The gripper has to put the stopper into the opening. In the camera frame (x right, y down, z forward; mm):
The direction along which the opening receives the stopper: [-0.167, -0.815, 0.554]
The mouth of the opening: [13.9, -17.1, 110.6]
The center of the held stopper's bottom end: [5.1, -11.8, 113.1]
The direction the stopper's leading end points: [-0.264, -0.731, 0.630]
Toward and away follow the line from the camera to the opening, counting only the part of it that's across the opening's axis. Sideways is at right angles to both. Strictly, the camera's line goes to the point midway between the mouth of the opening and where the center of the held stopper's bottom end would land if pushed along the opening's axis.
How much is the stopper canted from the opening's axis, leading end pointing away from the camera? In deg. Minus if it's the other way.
5
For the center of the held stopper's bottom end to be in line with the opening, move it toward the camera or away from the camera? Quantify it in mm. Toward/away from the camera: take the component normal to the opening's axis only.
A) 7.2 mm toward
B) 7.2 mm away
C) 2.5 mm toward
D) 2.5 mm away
C
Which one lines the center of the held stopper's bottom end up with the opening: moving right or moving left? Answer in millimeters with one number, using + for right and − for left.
10.2
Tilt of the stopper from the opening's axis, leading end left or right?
Left
